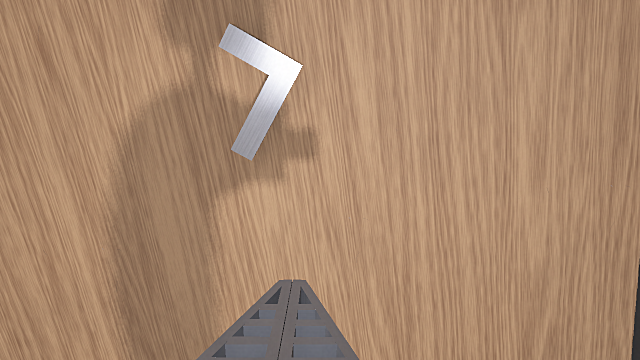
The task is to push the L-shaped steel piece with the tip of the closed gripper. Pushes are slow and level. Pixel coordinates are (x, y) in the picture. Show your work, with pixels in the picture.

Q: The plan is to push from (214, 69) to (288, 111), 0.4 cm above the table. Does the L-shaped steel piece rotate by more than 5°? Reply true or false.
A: Center of mass: (261, 88)
Looking along the push, its line passes 0.5 cm right of the center of mass.
Pushing on the right turns it counterclockwise.
Answer: true
